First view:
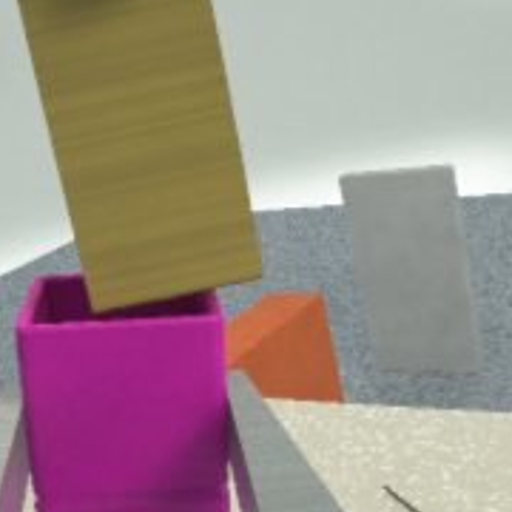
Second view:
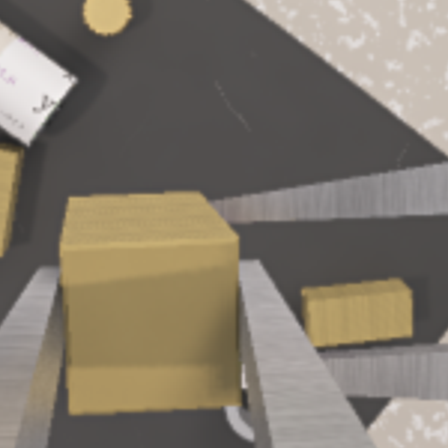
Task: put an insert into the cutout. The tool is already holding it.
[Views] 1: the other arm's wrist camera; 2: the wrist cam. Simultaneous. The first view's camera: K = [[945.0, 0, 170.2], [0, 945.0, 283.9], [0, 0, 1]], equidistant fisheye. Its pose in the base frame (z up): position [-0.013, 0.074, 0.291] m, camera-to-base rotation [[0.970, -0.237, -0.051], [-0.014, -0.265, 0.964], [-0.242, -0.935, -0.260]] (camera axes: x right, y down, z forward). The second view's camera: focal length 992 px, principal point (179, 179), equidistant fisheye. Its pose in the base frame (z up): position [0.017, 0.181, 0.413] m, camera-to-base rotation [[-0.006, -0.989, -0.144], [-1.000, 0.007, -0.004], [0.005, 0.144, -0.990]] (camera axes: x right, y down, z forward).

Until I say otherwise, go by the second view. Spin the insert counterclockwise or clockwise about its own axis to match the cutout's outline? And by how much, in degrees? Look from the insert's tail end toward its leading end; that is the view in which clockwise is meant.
0°

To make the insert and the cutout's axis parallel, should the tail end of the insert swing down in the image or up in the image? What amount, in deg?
Up, 9°

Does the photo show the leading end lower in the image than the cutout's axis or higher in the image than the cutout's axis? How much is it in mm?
Higher, 7 mm

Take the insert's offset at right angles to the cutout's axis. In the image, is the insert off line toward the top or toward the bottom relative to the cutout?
Toward the top
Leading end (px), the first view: (174, 270)
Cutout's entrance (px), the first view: (119, 294)
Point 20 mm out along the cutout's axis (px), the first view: (109, 131)
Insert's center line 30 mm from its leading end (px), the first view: (122, 31)
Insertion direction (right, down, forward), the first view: [0.05, 0.96, 0.27]
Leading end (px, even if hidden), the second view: (136, 257)
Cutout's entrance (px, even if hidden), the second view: (146, 300)
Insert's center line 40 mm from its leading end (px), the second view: (151, 320)
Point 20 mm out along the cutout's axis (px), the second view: (142, 311)
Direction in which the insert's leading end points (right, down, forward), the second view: [-0.08, -0.11, 0.99]
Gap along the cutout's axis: 2 mm
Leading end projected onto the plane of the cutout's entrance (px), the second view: (137, 257)
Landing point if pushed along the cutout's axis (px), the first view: (175, 288)

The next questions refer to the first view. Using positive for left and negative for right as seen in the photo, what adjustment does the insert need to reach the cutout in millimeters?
+7 mm

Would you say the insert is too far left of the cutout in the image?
No
